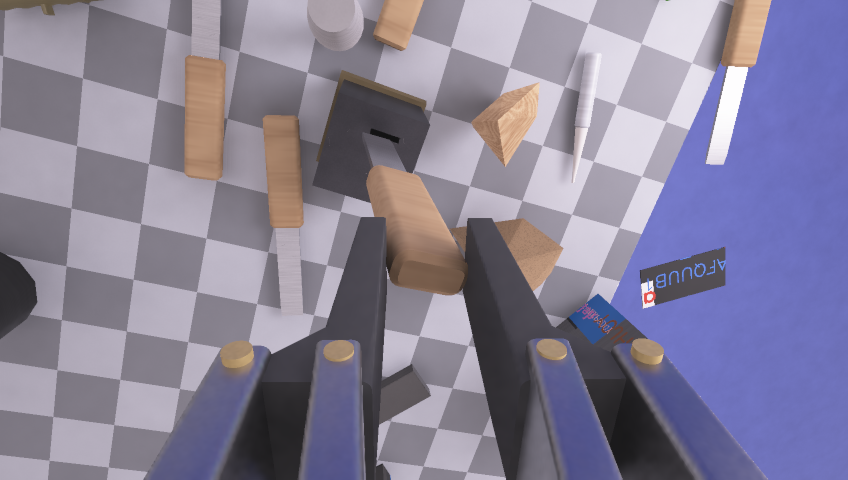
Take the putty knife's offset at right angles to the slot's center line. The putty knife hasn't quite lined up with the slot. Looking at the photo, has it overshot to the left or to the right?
It has overshot to the left.
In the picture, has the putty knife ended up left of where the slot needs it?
Yes
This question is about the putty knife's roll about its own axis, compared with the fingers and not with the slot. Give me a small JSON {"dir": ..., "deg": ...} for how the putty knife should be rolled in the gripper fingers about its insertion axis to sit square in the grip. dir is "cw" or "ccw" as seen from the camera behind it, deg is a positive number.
{"dir": "ccw", "deg": 18}
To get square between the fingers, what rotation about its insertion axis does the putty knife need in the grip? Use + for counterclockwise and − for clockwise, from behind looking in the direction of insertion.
18°
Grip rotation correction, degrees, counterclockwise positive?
+18°
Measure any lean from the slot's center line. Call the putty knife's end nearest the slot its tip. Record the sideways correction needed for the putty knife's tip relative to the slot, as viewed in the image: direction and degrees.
Right, 5°
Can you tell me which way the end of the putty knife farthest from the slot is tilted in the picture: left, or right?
Right
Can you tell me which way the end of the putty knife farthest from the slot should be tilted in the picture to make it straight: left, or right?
Left
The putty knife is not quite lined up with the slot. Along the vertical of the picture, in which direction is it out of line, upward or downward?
Upward
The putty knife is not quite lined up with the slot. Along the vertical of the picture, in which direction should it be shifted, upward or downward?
Downward
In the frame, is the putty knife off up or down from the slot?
up
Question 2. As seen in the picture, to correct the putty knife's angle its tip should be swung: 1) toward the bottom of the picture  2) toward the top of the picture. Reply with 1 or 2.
1
